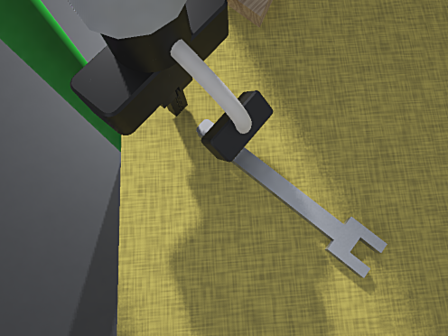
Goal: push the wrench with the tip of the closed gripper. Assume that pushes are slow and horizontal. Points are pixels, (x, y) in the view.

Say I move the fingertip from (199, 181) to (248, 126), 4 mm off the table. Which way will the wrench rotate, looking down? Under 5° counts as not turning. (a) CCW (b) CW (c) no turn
b
